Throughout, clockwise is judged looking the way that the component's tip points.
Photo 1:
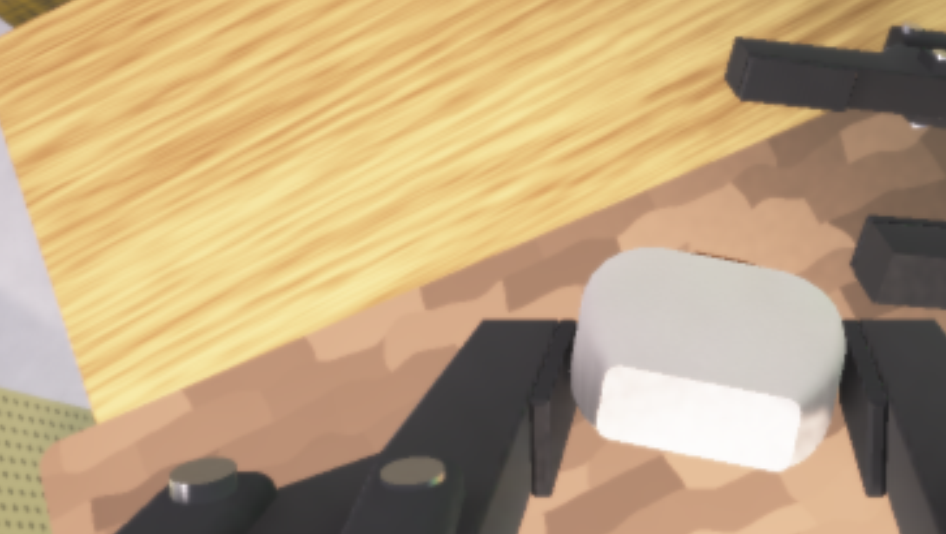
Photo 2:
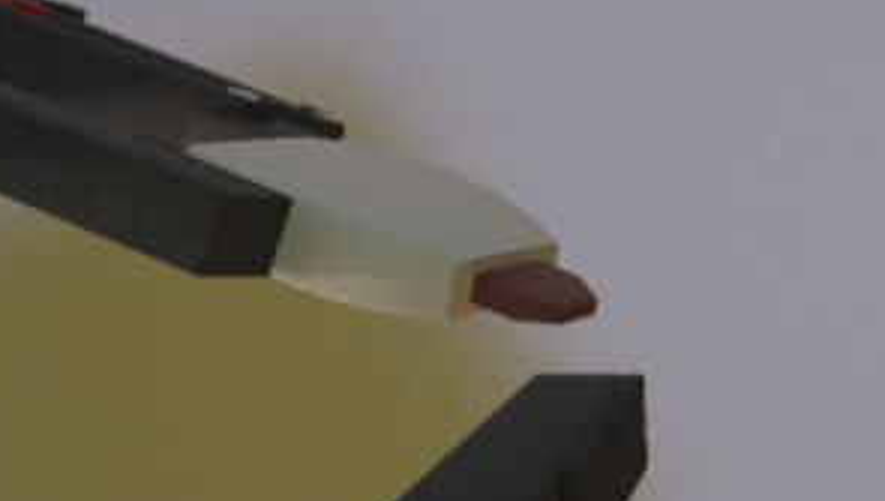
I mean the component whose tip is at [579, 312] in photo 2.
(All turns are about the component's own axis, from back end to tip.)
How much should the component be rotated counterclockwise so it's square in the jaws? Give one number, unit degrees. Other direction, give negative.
10.6
